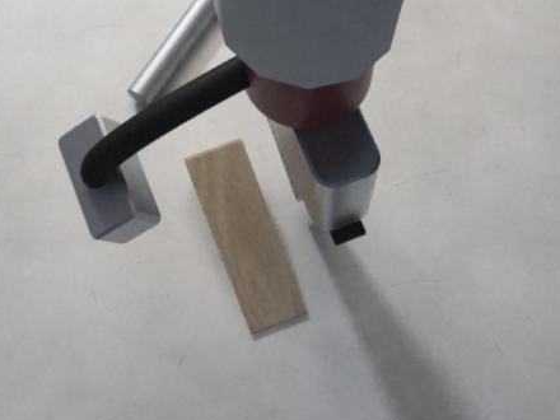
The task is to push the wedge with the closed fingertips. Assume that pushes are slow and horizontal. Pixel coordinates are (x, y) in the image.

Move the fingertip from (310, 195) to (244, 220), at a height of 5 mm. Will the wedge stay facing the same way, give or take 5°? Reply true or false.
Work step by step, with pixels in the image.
In the image, it goes mostly left.
The center of mass is at (238, 217).
The push's line passes through the center of mass.
Pushing left, through the center of mass, slides it with almost no turn.
Answer: true
